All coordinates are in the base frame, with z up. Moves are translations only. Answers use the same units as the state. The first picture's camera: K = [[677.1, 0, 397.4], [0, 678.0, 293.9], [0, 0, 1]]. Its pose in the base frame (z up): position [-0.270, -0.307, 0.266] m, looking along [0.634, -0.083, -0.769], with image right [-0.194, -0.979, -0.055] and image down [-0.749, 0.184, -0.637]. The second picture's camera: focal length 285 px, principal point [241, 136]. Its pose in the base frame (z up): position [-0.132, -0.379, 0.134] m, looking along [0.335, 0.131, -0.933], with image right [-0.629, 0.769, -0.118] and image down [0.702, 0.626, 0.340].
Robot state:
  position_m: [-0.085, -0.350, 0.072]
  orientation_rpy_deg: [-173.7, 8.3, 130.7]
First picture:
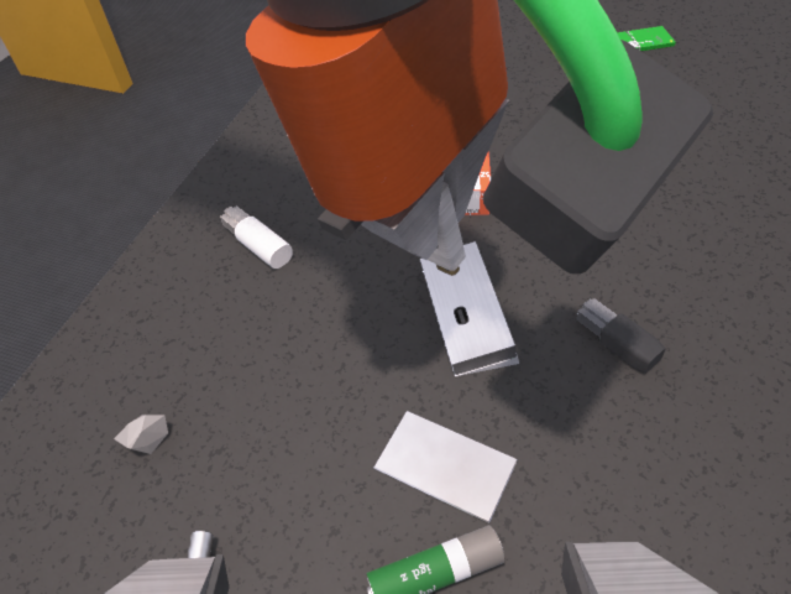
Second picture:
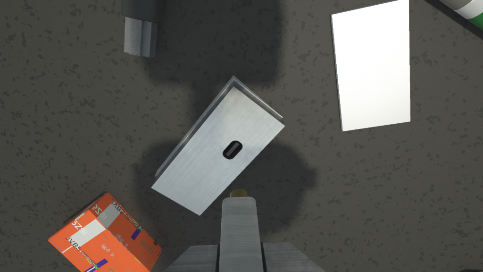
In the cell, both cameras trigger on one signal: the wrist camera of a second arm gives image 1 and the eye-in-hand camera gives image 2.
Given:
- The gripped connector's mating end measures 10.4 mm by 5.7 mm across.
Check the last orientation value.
[-173.7, 8.3, 130.7]
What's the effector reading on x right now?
-0.085 m
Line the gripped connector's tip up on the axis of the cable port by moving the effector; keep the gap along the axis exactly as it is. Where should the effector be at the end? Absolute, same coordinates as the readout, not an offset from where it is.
[-0.081, -0.350, 0.072]
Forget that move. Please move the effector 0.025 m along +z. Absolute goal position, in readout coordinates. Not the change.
[-0.085, -0.350, 0.097]
